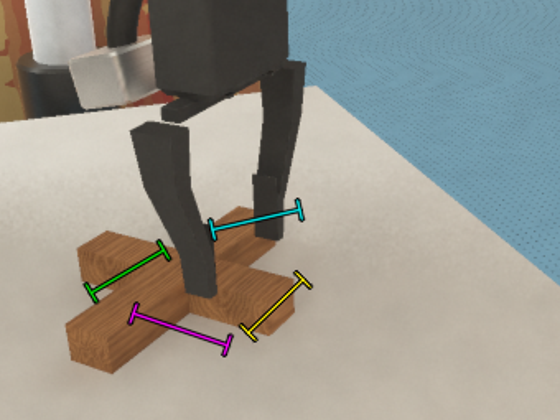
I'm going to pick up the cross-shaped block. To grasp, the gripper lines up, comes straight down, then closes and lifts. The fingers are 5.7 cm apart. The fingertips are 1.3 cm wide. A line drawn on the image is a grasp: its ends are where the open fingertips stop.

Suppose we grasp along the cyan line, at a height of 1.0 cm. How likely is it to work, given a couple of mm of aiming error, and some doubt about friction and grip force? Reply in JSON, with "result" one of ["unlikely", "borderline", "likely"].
{"result": "unlikely"}
